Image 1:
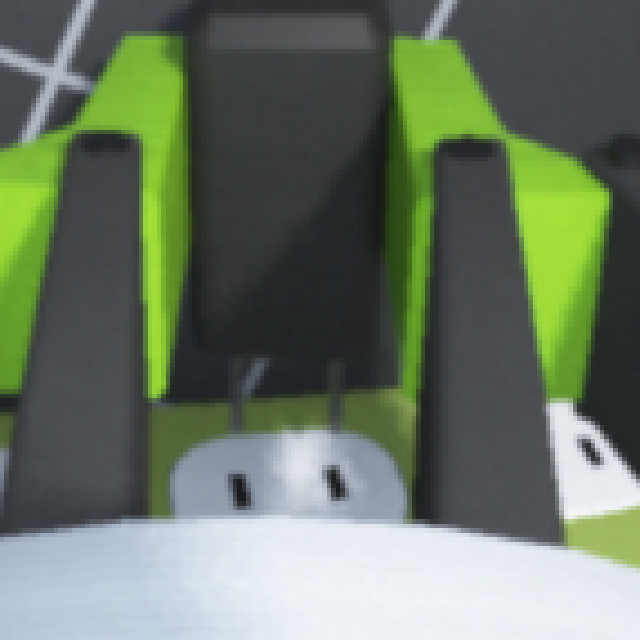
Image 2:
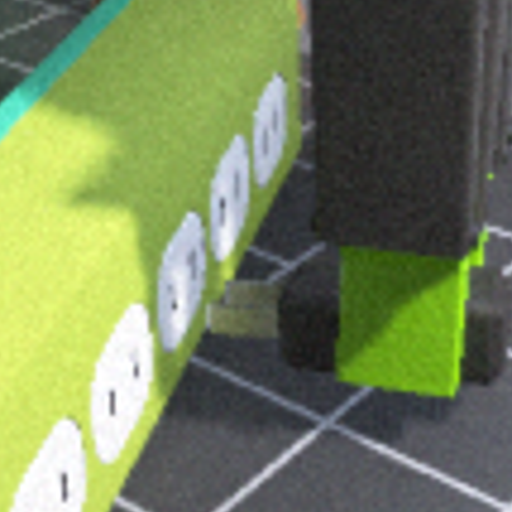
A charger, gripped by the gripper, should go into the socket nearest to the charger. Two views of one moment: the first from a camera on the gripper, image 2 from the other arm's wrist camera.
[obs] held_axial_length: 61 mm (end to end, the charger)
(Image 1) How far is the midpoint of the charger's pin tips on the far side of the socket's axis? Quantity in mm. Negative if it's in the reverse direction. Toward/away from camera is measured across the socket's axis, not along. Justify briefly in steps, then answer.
Image 1: tip at x=286, y=421, socket at x=287, y=487
Image 2: tip at x=217, y=305, socket at x=182, y=281
Let g be the gap along the axis, d the offset away from image 1's camera, and s the offset to the right in image 1
s ≈ -0.5 mm
In image 1 it looks 8.9 mm out along the axis: 0.76 g + 0.65 d = 8.9
In image 2 it looks 4.1 mm across the axis (down is positive): 0.91 d + 0.4 s = 4.1
Solving: g = 7.7 mm, d = 4.7 mm
Final answer: 4.7
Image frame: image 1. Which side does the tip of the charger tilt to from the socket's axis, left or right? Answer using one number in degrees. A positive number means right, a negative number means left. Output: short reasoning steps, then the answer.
Tip at x=286, y=421
50 mm back along its center line: x=288, y=81
If it were straight, that would be at x=294, y=73
The difference has a component of 6.2 px left
At about 8.75 px/mm, that's 6.2 / 8.75 = 0.7 mm
Its tail end leans asin(0.7 / 50) = 1° that way, so its tip points right
Final answer: 1
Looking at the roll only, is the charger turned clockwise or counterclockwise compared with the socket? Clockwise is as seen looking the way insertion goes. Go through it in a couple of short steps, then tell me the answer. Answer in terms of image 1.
Across its tip, its midline runs from x=232, y=420 to x=339, y=421
Matched to the socket, that would run from x=232, y=426 to x=338, y=415
So it's rolled about 10° clockwise
Final answer: clockwise
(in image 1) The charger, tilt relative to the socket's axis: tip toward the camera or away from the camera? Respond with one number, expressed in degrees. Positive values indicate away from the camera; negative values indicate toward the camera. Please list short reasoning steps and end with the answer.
If it were straight, the charger would be seen about 52° from end-on
It's seen about 50° from end-on
Its tail end leans 52 - 50 = 2° toward the camera, so its tip points away from the camera
Final answer: 2
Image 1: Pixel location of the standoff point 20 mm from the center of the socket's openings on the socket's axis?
x=291, y=366
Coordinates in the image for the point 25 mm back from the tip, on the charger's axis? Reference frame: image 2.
x=333, y=314
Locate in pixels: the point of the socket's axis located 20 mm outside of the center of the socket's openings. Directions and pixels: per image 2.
x=273, y=292
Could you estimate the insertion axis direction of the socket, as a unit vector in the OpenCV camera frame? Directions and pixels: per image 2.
[-0.96, -0.11, 0.27]
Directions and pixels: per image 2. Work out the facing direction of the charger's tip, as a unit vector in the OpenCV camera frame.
[-0.96, -0.06, 0.28]
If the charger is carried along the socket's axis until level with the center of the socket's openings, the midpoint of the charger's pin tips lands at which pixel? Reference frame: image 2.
x=183, y=301
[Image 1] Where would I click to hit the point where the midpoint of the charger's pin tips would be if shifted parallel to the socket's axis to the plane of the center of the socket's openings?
x=284, y=465
